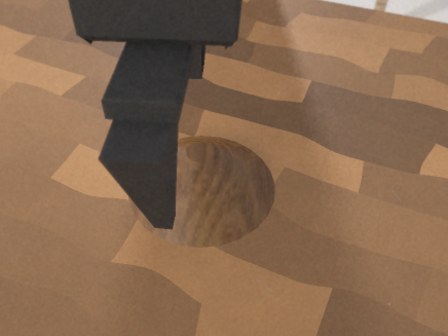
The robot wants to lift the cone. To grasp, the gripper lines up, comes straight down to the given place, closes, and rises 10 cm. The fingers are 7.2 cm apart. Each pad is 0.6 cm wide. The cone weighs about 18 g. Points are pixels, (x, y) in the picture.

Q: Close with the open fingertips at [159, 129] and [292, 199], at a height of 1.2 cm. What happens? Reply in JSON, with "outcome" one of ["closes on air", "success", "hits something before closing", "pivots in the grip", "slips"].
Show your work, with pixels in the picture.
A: Way in: clear.
The fingers overlap it by 1.0 cm from their tips.
They meet a corner or a slope.
That's too steep for friction to hold.
Answer: {"outcome": "slips"}
